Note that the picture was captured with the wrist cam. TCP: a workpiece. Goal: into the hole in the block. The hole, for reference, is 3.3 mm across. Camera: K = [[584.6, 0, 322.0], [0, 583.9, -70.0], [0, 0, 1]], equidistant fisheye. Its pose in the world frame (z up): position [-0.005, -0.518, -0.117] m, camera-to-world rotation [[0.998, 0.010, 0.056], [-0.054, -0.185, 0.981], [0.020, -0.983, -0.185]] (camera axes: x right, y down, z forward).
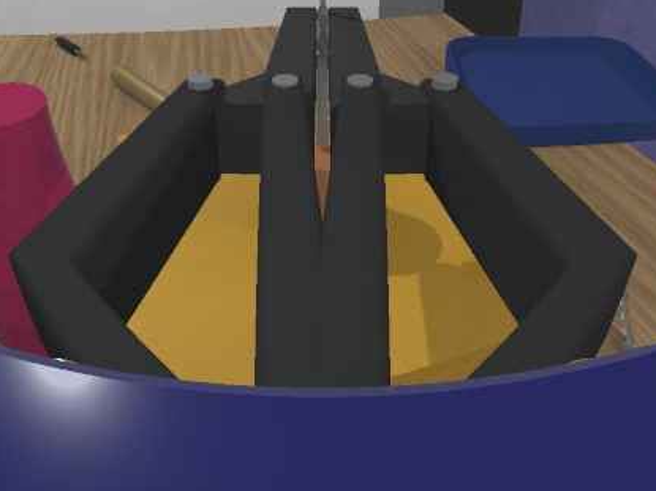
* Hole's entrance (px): [330, 148]
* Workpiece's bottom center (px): [322, 144]
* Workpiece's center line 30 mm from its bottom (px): [322, 43]
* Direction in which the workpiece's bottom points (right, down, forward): [0.00, 0.99, 0.14]
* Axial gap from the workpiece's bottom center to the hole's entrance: 1.2 mm
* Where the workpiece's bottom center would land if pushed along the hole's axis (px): [322, 148]

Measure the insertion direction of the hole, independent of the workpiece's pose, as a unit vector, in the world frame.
[0.00, 0.00, -1.00]

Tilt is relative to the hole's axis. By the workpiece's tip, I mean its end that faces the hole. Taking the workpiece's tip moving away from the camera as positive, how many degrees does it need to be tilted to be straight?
2°

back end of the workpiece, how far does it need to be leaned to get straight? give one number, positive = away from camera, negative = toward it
-2°

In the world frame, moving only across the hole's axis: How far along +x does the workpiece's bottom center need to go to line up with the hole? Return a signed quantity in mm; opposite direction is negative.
2.4

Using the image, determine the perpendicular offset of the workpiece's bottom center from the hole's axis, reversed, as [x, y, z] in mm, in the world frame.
[2.4, 0.0, 0.0]

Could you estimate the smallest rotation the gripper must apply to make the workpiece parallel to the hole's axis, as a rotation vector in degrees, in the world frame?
[2, 1, 0]
